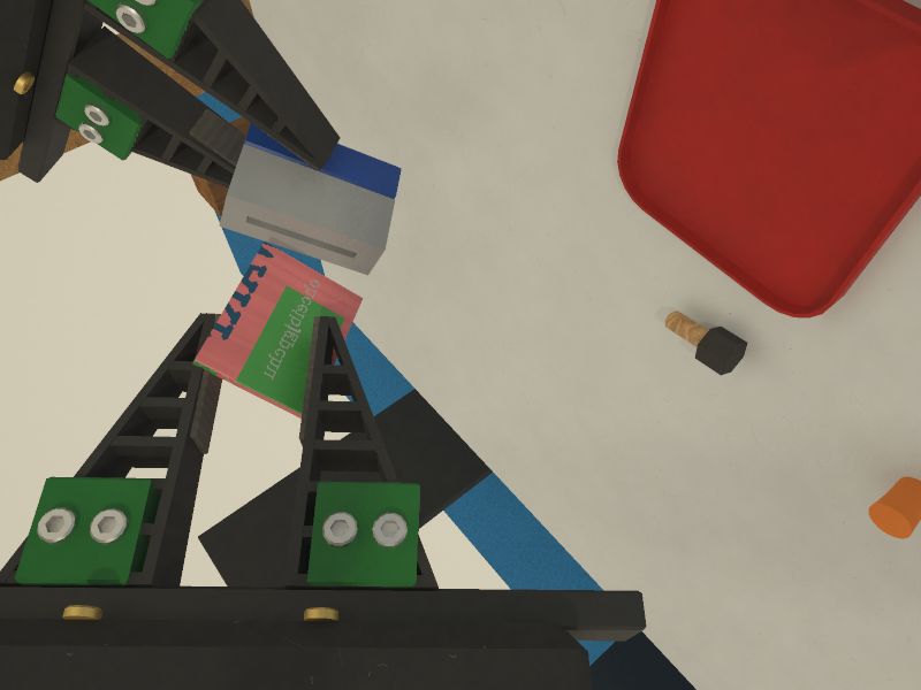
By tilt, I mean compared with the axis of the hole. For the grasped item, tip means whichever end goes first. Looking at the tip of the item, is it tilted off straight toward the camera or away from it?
Away
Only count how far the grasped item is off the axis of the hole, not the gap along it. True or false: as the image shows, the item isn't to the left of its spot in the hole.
True
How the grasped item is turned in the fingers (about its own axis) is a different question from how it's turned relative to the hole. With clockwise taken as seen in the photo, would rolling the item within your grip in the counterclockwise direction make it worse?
No
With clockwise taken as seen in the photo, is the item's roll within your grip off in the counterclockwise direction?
No
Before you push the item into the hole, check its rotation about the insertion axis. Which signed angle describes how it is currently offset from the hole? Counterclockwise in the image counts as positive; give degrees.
-5.7°
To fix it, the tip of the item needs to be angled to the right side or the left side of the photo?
It needs to be angled to the left side.
